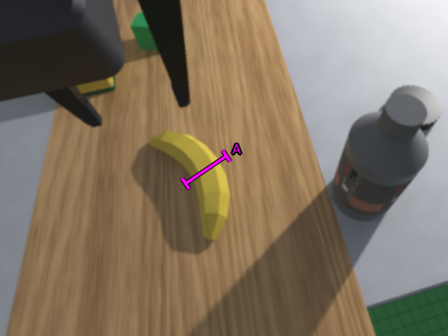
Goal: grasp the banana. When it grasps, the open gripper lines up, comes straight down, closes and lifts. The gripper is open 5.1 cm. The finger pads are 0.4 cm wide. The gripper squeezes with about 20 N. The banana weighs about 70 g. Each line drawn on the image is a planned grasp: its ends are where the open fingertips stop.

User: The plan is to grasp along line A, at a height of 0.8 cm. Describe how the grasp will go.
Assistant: It's held firmly, and lifts cleanly.
